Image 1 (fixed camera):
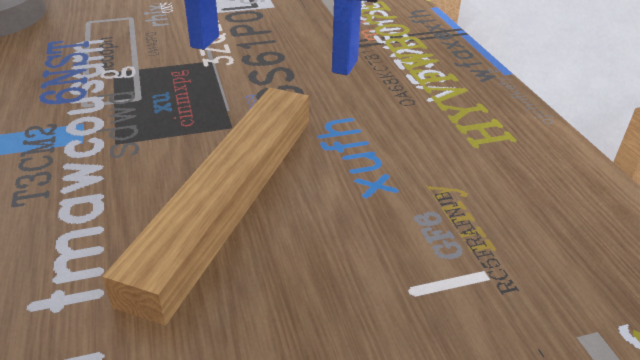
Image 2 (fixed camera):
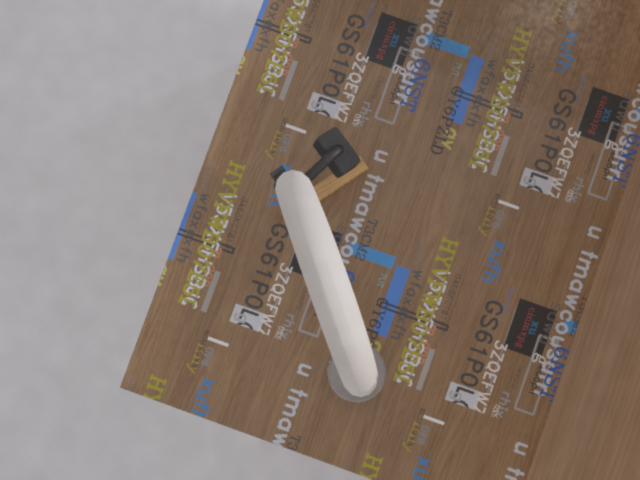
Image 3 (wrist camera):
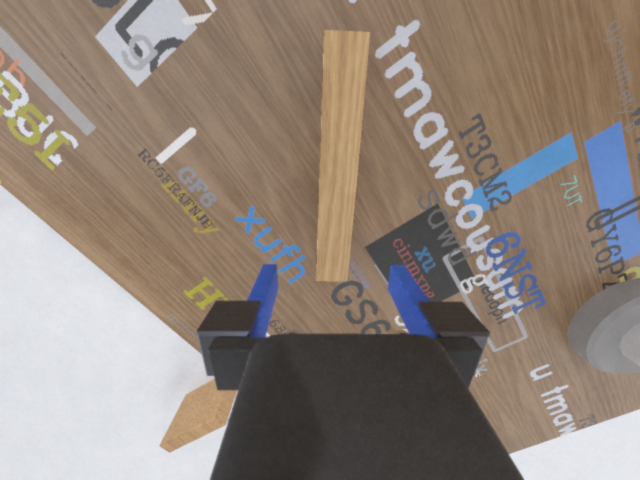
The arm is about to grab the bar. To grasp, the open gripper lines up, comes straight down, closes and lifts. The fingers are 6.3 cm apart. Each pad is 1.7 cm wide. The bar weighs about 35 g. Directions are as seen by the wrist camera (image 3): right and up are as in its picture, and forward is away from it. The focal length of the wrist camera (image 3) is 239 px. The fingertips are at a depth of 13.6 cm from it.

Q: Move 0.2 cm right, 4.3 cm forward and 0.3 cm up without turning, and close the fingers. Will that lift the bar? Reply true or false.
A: true
